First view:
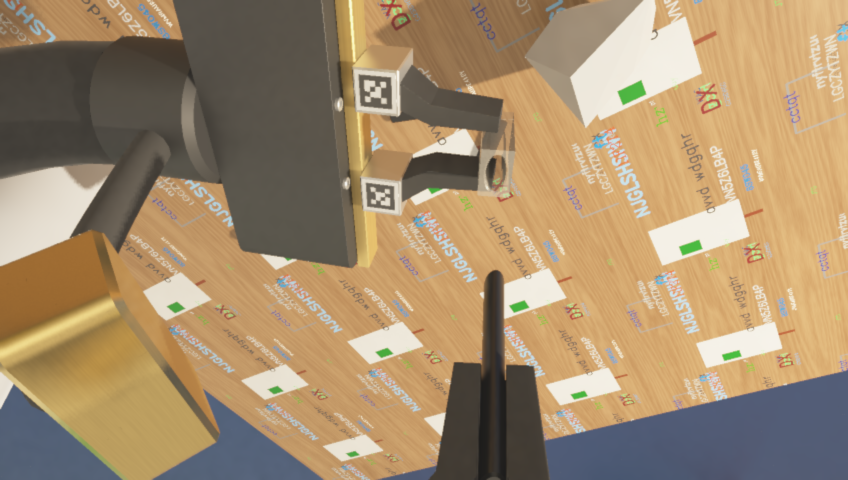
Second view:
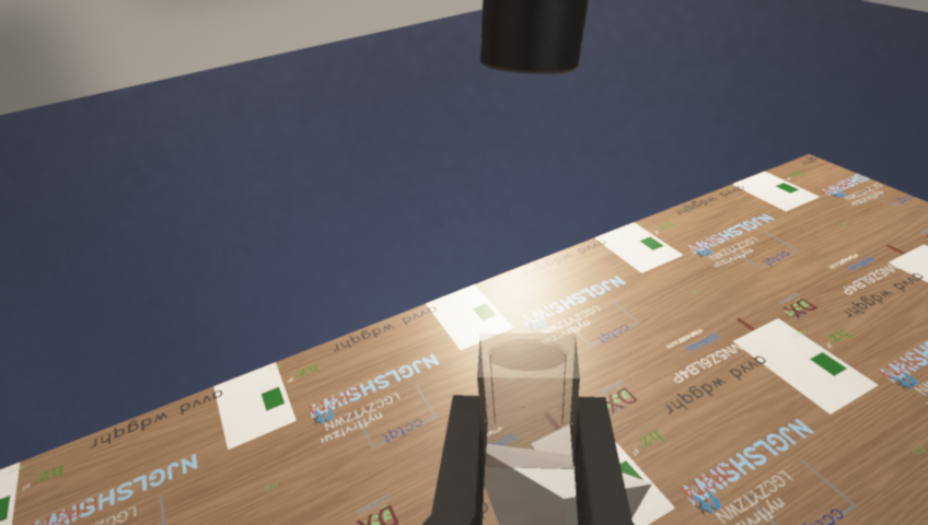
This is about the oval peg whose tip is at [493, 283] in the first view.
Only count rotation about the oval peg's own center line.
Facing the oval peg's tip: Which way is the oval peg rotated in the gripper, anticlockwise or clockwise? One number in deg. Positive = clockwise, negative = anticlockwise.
-5
